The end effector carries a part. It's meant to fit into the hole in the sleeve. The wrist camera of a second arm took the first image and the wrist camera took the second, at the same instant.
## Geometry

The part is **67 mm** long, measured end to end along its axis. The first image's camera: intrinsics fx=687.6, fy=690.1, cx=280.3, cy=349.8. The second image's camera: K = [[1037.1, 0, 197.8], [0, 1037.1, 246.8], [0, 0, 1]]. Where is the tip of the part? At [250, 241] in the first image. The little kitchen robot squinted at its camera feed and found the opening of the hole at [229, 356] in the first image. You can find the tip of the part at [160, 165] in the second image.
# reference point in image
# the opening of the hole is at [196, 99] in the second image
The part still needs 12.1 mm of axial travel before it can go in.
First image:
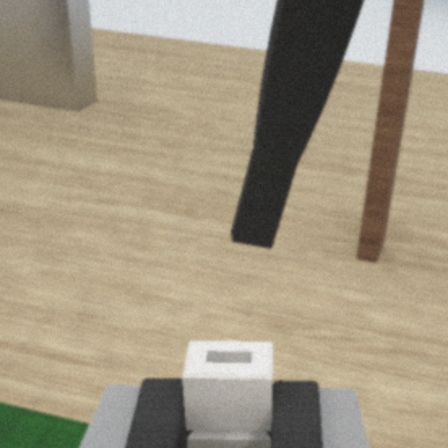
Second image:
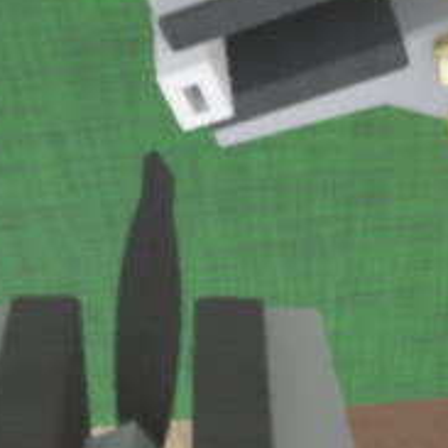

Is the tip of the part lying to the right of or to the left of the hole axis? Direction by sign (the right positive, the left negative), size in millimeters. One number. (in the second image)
-5
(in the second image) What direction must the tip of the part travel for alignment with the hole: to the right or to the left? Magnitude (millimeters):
Right, 5 mm
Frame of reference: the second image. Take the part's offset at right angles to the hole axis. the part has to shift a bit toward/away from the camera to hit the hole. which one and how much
away, 1 mm
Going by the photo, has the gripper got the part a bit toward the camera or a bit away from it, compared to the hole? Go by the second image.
A bit toward the camera, 1 mm.
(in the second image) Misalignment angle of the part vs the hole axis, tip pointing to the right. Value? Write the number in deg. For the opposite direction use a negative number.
4
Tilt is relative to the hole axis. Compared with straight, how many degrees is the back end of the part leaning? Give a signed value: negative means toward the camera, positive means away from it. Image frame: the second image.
-14°
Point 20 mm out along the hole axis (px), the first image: [224, 187]
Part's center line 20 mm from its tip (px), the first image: [304, 53]
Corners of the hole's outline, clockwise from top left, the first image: [207, 350], [252, 351], [251, 363], [205, 362]
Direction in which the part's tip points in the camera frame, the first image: [-0.27, 0.78, 0.56]
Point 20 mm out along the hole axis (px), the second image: [207, 215]
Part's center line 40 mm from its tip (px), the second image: [143, 400]
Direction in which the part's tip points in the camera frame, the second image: [0.01, -0.59, 0.80]
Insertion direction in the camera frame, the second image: [-0.07, -0.77, 0.63]
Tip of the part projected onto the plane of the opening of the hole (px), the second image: [155, 97]
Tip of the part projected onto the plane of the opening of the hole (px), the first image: [251, 334]
